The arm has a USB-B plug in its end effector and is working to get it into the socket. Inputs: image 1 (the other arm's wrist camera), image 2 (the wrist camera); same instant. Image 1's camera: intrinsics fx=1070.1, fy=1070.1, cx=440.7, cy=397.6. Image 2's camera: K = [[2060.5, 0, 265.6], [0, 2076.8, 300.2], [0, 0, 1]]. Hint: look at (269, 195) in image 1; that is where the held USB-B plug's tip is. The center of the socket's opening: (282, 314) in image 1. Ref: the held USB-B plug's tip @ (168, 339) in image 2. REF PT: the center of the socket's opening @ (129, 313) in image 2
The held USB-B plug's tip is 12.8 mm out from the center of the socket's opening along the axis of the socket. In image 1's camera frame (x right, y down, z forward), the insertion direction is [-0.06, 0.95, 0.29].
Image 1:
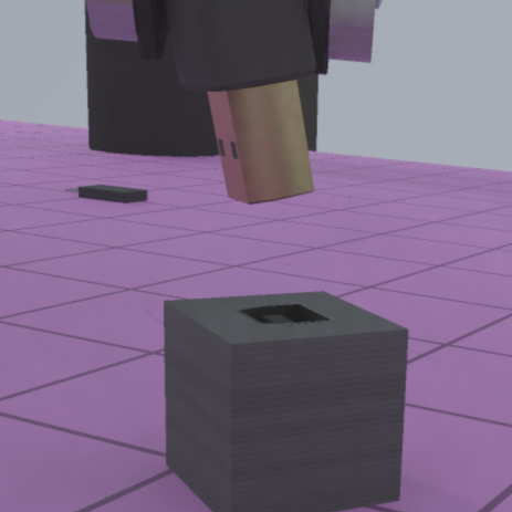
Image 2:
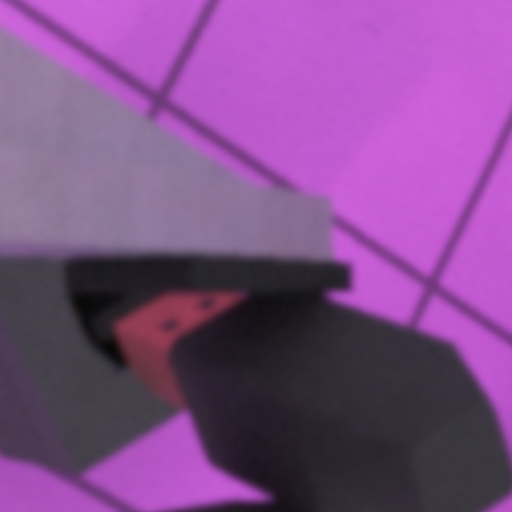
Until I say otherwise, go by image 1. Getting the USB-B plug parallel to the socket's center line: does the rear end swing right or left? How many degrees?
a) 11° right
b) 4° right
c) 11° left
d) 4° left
a
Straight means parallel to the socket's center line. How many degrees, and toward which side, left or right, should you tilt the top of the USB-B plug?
11 degrees, right
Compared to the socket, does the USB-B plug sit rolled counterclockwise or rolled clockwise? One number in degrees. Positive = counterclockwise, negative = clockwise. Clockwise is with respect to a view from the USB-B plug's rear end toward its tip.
0
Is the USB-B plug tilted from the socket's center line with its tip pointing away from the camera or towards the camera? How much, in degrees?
4° away
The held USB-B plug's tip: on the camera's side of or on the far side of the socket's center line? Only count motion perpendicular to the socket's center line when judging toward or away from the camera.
Far side
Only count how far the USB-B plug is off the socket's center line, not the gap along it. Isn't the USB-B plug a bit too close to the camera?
No
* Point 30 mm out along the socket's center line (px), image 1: (287, 29)
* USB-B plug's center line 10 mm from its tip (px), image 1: (252, 101)
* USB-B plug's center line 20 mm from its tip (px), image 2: (301, 398)
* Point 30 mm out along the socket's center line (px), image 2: (292, 320)
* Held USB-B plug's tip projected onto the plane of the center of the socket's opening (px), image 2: (106, 335)
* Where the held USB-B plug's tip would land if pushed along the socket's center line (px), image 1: (267, 309)
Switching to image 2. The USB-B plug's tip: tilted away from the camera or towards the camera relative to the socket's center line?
Towards
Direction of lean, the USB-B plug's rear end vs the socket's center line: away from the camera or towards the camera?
Away
